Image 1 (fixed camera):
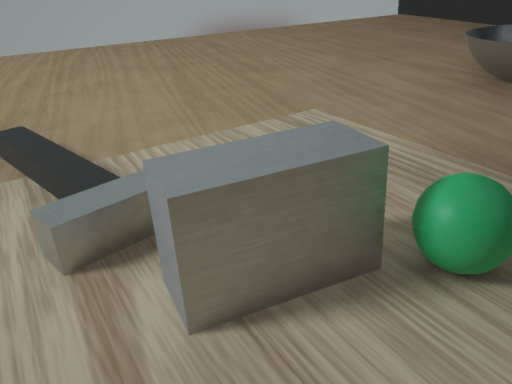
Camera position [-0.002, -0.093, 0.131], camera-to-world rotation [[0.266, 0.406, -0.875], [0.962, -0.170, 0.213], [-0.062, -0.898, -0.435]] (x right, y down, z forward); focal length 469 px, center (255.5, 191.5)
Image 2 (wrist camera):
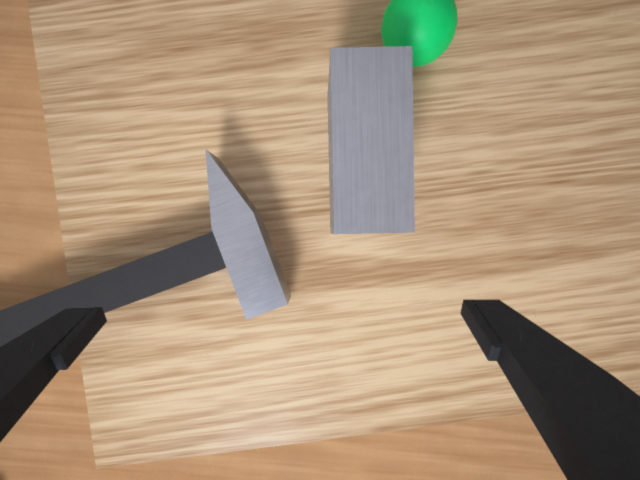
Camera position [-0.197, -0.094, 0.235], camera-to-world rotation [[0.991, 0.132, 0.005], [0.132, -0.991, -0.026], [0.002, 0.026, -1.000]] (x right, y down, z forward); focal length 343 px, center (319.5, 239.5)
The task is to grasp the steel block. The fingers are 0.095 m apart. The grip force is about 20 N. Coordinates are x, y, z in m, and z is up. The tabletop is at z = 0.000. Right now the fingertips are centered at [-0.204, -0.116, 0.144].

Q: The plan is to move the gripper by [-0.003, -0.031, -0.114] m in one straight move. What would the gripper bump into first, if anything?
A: Nothing

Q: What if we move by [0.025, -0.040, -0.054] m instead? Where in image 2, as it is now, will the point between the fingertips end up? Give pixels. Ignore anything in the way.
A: [341, 380]

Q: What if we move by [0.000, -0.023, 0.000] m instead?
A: [272, 394]

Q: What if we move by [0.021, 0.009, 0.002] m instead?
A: [365, 289]

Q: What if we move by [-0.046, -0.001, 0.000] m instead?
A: [111, 292]

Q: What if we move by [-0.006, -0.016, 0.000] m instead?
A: [251, 366]

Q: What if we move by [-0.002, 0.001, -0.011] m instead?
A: [280, 298]

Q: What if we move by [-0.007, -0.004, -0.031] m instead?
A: [272, 299]
